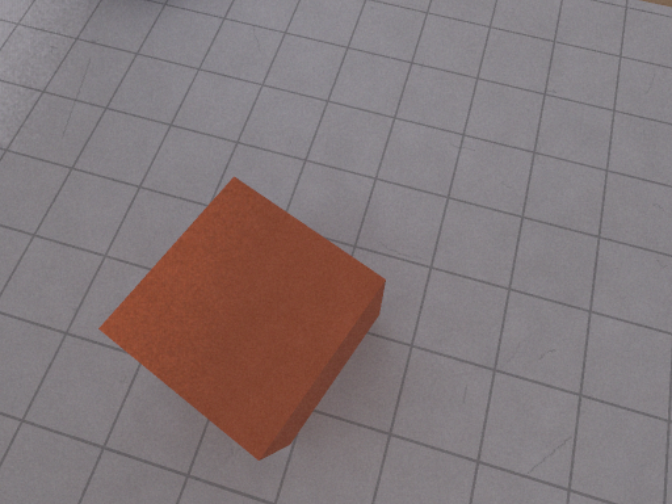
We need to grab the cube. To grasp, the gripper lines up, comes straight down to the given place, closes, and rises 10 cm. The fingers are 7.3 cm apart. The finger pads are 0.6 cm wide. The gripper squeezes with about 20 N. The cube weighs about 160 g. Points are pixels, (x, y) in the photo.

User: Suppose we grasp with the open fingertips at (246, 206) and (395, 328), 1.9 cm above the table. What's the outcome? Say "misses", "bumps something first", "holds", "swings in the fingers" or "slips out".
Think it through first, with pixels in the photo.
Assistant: Way in: clear.
The fingers overlap it by 3.8 cm from their tips.
Width at the pads: 5.6 cm
Once gripped, the pads press on it head-on.
Weight: about 160 g
Center of mass: (264, 320), 2.8 cm horizontally from the middle of where it's gripped
The pads can hold that.
Answer: holds
